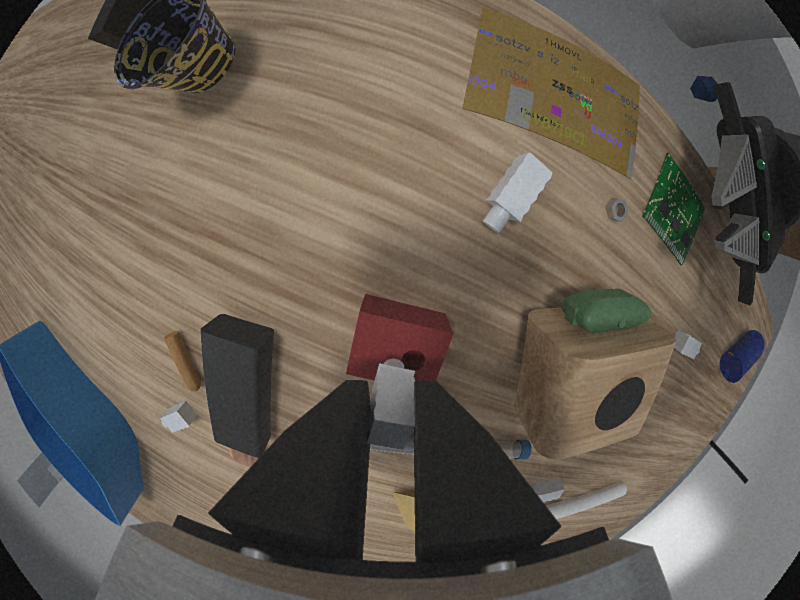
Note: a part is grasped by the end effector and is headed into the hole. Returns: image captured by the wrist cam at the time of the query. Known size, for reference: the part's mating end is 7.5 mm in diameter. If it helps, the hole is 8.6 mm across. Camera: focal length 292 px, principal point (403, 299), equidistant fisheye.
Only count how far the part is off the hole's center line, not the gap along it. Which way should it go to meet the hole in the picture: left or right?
Right

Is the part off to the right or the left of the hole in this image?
The left

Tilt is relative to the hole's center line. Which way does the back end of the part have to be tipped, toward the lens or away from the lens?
Toward the lens

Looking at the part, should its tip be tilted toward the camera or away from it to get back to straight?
away

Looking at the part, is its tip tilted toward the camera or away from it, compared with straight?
toward

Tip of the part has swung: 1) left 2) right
2

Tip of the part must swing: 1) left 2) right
1
